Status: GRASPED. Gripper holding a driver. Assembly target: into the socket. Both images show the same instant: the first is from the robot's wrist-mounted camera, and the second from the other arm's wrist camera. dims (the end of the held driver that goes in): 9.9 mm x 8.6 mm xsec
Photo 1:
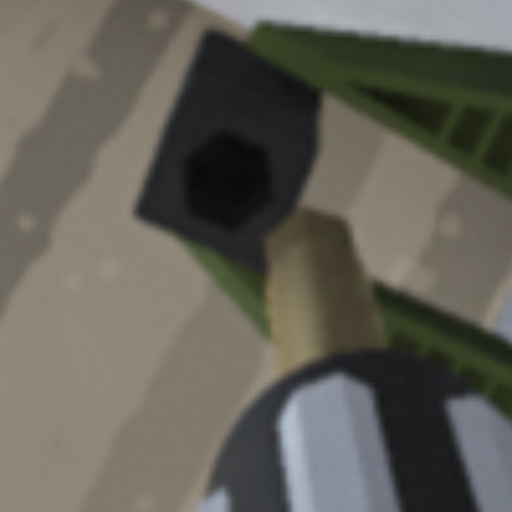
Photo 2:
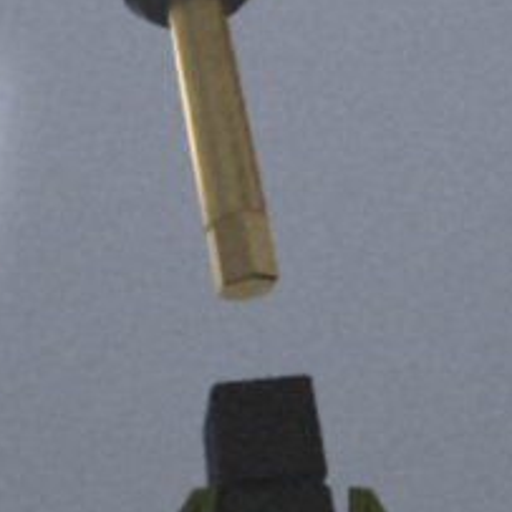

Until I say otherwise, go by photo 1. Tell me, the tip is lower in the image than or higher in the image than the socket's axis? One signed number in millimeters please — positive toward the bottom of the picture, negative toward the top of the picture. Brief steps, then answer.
Tip at (310, 251), socket at (227, 180)
Gap along the axis ≈ 11.8 mm
Pushed straight in, it lands at (311, 222)
Its miss has a component of 42.7 px toward the bottom of the picture
Scale that way ≈ 9.93 px/mm
Offset = 42.7 / 9.93 = 4.3 mm
Answer: 4.3
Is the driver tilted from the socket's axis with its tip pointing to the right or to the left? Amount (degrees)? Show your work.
Tip at (310, 251)
50 mm back along its center line: (359, 486)
If it were straight, that would be at (303, 415)
The difference has a component of 55.8 px to the right
At about 12.64 px/mm, that's 55.8 / 12.64 = 4.4 mm
Its tail end leans asin(4.4 / 50) = 5° that way, so its tip points to the left
Answer: left, 5°
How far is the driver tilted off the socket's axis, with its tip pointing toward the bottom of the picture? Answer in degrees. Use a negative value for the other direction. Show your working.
Tip at (310, 251)
50 mm back along its center line: (359, 486)
If it were straight, that would be at (303, 415)
The difference has a component of 73.8 px toward the bottom of the picture
At about 13.47 px/mm, that's 73.8 / 13.47 = 5.5 mm
Its tail end leans asin(5.5 / 50) = 6° that way, so its tip points toward the top of the picture
Answer: -6
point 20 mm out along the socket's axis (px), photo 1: (217, 228)
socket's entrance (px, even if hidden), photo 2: (255, 402)
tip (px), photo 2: (248, 290)
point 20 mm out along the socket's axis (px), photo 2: (238, 272)
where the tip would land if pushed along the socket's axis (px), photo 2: (259, 370)
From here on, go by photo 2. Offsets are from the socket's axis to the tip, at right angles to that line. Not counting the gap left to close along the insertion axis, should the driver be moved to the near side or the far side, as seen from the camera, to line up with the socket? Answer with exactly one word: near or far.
far
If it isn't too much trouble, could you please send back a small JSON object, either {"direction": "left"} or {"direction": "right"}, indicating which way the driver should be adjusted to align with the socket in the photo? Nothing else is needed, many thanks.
{"direction": "left"}
